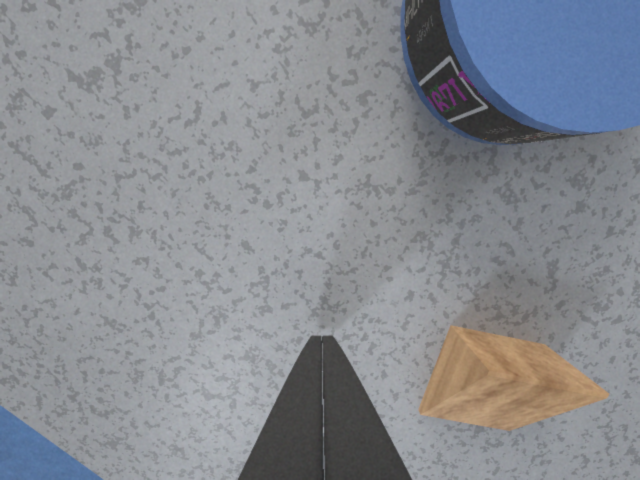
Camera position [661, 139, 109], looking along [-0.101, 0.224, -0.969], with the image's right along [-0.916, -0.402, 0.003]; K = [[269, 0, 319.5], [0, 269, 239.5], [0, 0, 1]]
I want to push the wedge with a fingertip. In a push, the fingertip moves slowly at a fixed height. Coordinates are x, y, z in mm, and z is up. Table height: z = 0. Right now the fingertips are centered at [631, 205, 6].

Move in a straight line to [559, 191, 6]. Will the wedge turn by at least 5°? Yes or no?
No

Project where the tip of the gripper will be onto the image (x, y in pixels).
[479, 373]

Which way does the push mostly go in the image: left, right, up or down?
right
